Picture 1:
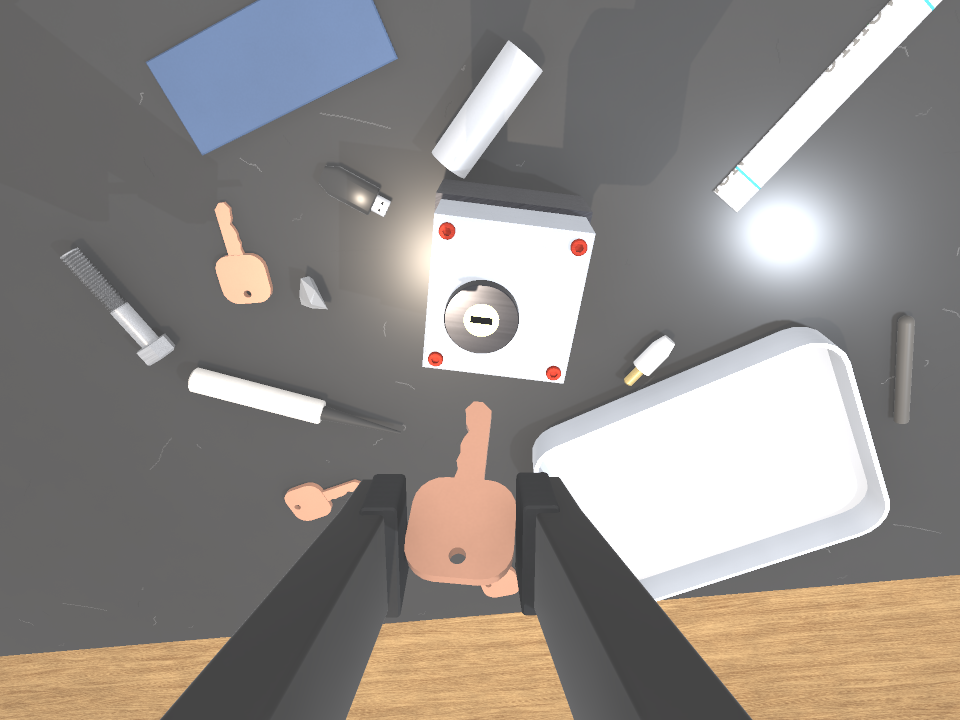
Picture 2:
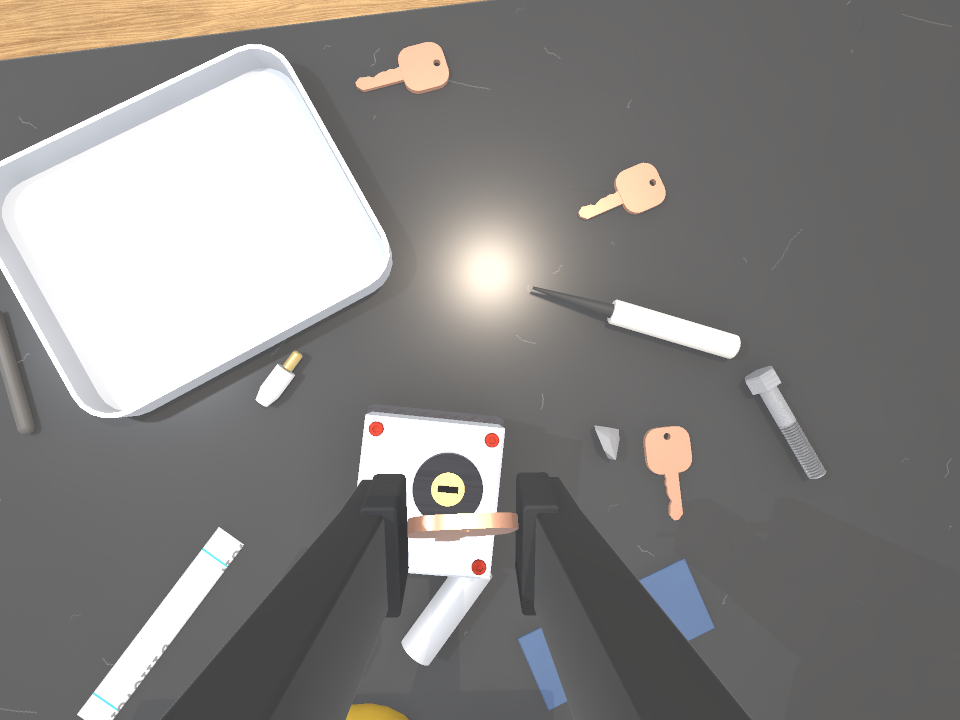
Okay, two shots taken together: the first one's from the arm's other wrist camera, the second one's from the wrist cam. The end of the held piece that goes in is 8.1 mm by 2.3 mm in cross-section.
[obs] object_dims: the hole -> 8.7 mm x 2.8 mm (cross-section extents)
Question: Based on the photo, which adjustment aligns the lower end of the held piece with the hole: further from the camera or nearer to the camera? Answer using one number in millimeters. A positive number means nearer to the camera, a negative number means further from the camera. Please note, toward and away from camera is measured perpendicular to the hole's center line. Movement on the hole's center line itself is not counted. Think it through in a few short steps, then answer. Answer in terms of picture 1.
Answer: Tip at [478, 404], hole at [481, 320]
Gap along the axis ≈ 66.2 mm
Pushed straight in, it lands at [484, 315]
Its miss has a component of 5.5 px nearer to the camera
Scale that way ≈ 2.34 px/mm
Offset = 5.5 / 2.34 = 2.4 mm
Final answer: -2.4
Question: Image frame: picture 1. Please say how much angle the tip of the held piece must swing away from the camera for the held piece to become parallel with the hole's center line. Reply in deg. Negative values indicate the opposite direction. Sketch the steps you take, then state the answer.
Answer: If it were straight, the held piece would be seen about 32° from end-on
It's seen about 51° from end-on
Its tail end leans 51 - 32 = 19° further from the camera, so its tip points nearer to the camera
Final answer: +19
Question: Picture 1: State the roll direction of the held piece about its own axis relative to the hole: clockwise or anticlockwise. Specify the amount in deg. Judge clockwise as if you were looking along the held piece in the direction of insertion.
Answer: anticlockwise, 7°
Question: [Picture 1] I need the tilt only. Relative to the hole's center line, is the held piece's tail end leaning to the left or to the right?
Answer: left
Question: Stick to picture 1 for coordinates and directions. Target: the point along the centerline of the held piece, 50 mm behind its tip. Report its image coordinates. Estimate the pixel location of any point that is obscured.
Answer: [455, 574]
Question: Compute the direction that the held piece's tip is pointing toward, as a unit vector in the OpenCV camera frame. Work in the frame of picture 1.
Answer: [0.10, -0.71, 0.69]
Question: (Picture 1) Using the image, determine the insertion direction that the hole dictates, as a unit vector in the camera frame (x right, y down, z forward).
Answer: [0.03, -0.46, 0.89]
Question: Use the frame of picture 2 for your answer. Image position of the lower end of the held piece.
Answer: [447, 537]
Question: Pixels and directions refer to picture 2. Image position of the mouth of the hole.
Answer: [447, 489]
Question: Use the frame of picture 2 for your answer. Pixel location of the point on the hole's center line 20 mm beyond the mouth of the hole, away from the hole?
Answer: [448, 499]
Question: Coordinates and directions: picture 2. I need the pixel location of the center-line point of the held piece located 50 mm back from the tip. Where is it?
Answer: [466, 521]
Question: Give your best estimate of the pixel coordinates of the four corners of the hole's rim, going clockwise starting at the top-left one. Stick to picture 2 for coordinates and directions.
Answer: [438, 485], [458, 487], [457, 493], [437, 491]
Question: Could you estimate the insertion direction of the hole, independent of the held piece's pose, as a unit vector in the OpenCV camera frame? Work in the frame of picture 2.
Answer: [-0.08, 0.05, 1.00]
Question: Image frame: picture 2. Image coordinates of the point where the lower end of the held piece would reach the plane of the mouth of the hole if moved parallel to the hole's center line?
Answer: [444, 494]
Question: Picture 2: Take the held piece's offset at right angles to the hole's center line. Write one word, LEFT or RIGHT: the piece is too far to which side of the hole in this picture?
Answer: LEFT
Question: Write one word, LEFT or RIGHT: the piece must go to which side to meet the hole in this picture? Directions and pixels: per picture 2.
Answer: RIGHT
